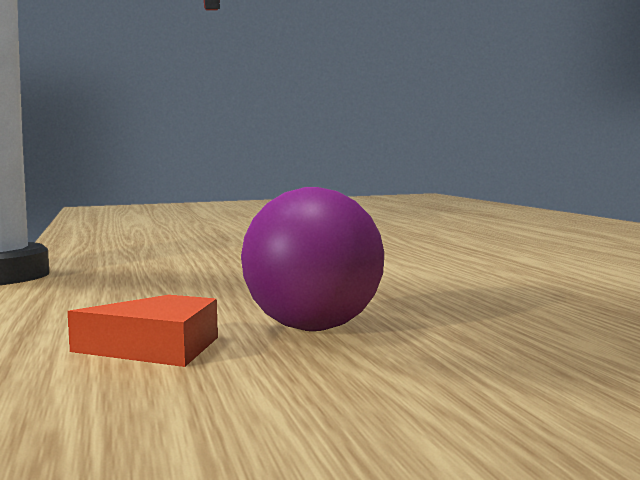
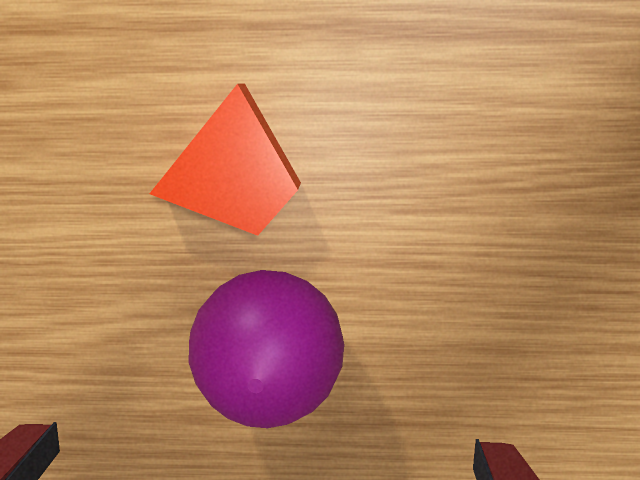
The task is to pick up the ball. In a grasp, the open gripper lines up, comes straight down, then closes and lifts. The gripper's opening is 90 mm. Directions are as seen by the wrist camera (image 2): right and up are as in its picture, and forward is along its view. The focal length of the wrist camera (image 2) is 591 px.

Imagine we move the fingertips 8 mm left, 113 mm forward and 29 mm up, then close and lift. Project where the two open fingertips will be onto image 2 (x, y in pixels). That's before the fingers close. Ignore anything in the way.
[161, 274] and [382, 280]

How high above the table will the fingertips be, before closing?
40 mm

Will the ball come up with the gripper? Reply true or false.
false

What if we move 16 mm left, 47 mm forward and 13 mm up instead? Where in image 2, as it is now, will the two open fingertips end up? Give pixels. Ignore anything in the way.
[75, 340] and [377, 350]
